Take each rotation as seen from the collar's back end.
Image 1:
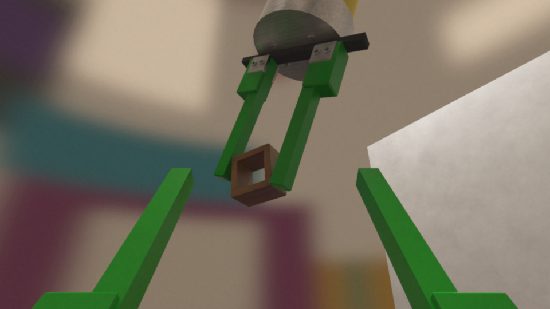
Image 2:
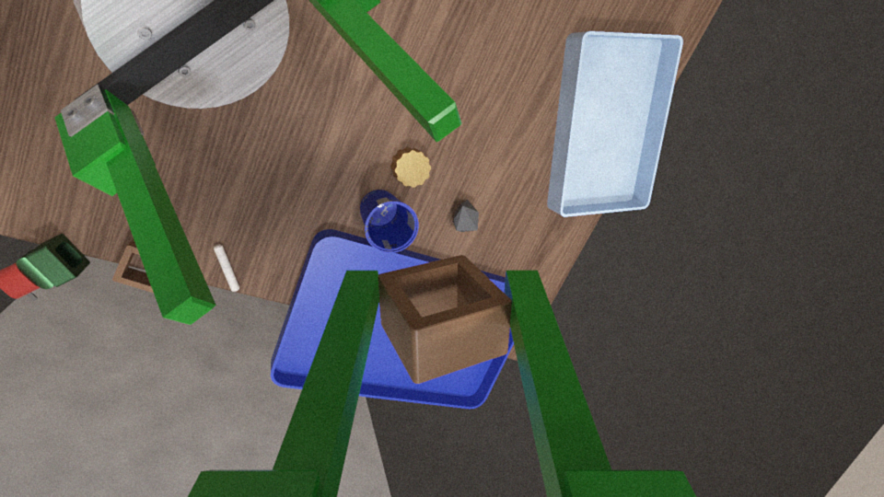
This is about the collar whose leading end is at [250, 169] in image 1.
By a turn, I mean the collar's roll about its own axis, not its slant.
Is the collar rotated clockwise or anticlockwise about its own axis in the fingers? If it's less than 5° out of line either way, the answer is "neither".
clockwise
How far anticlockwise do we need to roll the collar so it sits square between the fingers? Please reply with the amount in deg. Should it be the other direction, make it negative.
25
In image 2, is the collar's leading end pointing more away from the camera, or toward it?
toward
